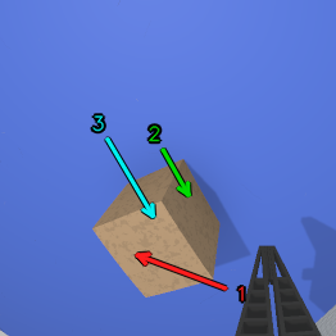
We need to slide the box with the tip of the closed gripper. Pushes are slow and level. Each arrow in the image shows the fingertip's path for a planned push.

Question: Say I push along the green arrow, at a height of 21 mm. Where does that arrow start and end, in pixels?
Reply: From (163, 149) to (188, 194)

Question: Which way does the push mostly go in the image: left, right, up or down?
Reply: down

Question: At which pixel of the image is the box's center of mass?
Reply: (163, 226)

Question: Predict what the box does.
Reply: It slides, and turns clockwise by about 25° (seen from above).
